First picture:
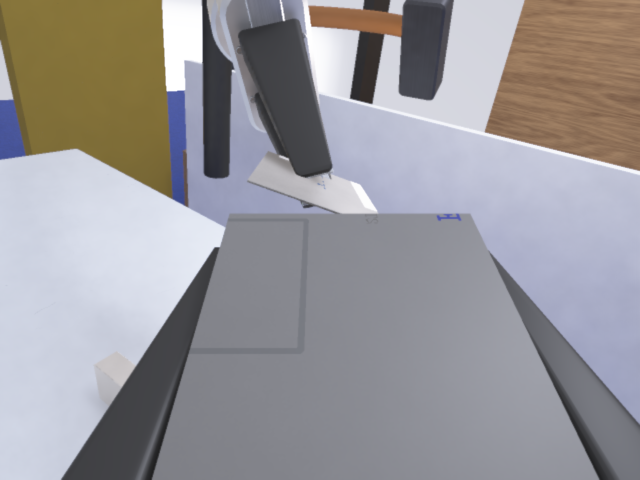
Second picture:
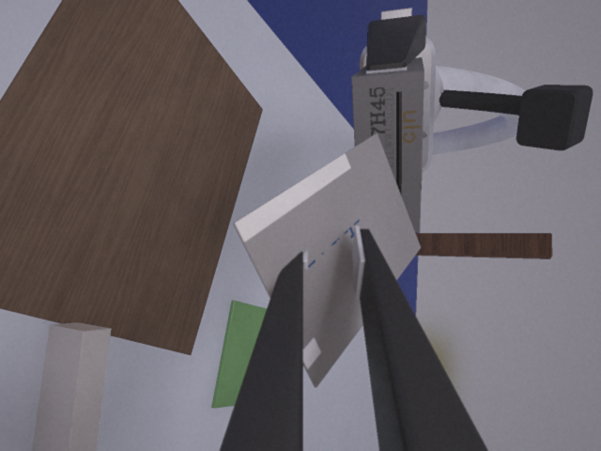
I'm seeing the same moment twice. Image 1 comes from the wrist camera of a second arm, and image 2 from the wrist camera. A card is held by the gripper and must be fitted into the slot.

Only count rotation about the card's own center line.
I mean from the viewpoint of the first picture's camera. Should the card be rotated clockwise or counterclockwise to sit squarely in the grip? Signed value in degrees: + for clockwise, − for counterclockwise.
-29

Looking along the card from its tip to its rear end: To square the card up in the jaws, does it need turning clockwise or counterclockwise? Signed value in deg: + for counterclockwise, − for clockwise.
29

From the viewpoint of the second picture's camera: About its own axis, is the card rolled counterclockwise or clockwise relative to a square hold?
Counterclockwise

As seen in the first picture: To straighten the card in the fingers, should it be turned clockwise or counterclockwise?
Counterclockwise
